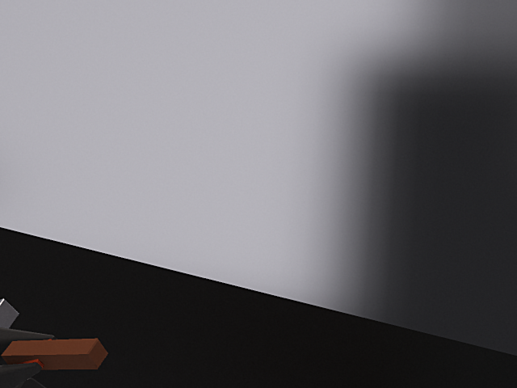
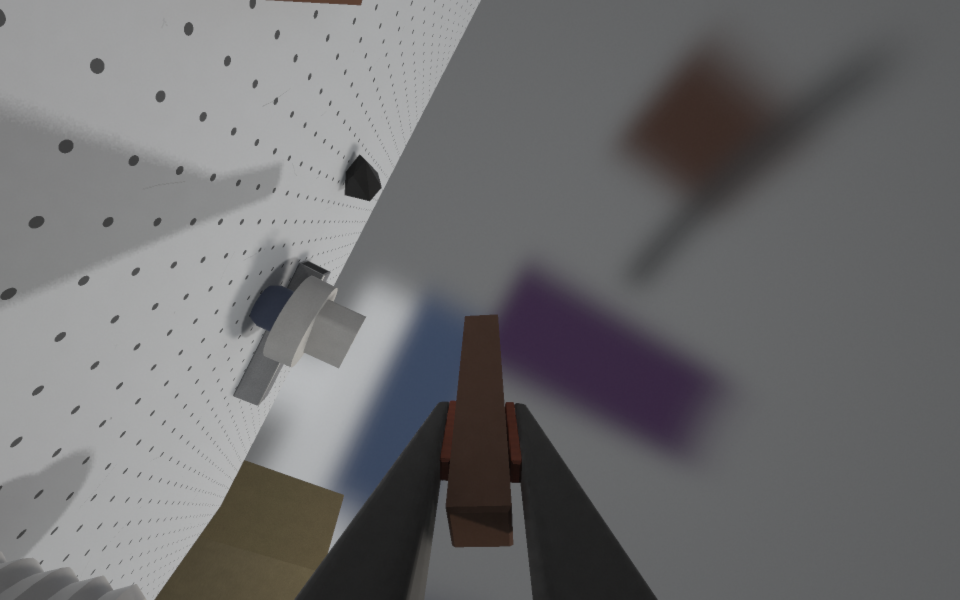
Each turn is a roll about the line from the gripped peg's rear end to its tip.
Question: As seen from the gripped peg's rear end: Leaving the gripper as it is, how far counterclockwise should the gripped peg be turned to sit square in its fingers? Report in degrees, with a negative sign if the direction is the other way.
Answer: -4
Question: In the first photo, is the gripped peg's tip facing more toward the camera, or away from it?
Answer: toward
